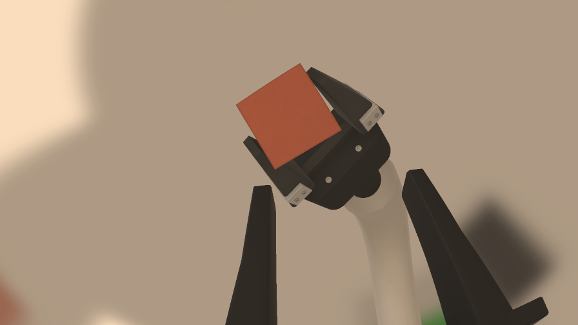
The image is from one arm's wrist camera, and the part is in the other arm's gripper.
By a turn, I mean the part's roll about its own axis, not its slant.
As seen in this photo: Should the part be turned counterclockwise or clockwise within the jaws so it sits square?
Counterclockwise
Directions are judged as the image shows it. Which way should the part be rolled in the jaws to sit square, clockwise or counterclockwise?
Counterclockwise
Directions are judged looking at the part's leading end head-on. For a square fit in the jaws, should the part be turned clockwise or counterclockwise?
Counterclockwise
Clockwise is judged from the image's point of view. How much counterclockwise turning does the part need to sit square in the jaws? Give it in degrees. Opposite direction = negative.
16.1
